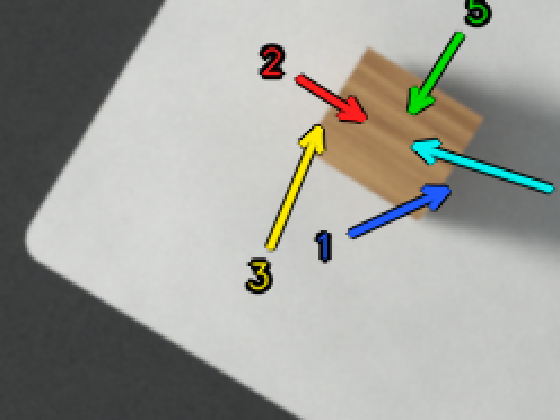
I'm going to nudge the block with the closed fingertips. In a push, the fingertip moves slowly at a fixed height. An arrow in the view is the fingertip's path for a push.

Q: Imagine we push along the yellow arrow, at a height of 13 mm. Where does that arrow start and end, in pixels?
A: From [270, 246] to [318, 129]

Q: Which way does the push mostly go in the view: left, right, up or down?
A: up

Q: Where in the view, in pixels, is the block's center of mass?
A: [394, 136]

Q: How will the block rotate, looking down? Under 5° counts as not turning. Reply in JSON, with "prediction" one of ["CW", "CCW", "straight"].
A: {"prediction": "CW"}
